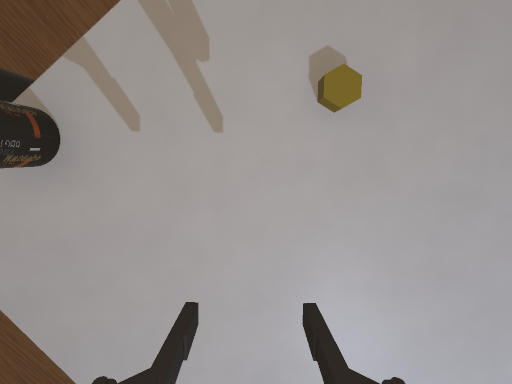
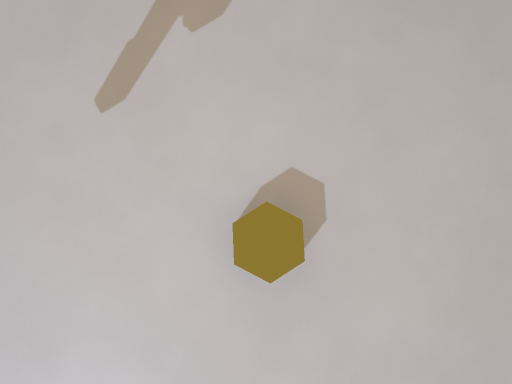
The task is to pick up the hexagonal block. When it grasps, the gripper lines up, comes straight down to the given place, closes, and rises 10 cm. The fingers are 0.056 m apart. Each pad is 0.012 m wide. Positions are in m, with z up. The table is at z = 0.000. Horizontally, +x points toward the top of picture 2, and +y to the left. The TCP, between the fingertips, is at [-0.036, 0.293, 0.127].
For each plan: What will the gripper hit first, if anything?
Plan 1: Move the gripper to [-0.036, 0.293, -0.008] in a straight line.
The table
